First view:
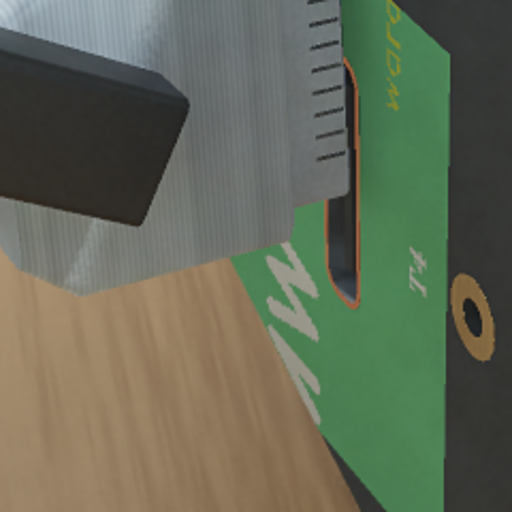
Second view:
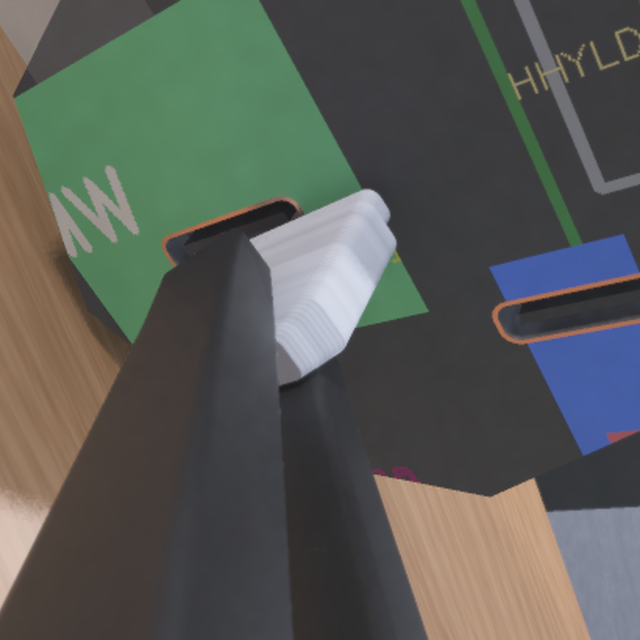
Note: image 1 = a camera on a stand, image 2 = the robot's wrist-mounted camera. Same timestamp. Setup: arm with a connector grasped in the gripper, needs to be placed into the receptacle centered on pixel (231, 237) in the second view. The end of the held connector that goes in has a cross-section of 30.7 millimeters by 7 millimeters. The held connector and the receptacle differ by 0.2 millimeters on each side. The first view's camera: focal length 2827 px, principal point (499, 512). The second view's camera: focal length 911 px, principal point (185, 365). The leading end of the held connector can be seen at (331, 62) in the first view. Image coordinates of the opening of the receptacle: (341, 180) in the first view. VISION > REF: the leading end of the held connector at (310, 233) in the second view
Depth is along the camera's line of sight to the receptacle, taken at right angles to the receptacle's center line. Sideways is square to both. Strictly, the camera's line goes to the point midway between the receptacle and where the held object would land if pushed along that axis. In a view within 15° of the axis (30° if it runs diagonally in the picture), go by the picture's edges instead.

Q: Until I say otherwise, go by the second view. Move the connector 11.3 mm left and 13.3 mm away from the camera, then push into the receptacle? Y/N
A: No. Roll the connector 5° clockwise, as seen from its rear end. Then make that move, and guide it straight in.
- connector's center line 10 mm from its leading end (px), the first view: (247, 82)
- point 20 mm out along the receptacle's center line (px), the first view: (180, 222)
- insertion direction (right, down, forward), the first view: [0.87, -0.28, 0.40]
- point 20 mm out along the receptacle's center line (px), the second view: (185, 301)
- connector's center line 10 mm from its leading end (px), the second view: (289, 266)
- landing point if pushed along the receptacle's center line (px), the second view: (315, 225)
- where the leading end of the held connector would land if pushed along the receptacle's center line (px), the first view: (351, 57)

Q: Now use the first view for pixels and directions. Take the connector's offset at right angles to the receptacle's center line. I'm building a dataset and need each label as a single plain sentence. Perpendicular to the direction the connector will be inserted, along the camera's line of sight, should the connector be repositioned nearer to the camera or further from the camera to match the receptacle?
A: It should be repositioned further from the camera.
